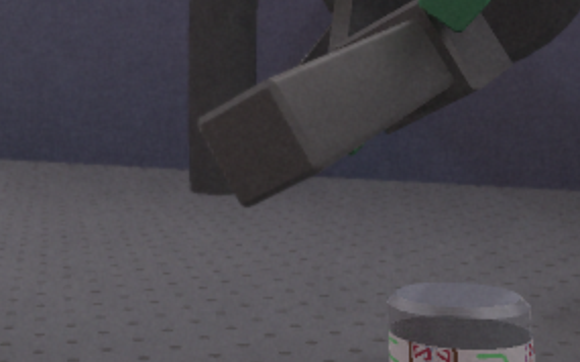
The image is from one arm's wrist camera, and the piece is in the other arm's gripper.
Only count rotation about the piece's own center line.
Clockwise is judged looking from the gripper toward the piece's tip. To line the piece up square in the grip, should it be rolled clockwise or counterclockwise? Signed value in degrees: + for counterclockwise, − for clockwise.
-20

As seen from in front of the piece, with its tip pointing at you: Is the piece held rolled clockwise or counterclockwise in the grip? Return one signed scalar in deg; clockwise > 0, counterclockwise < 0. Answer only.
20
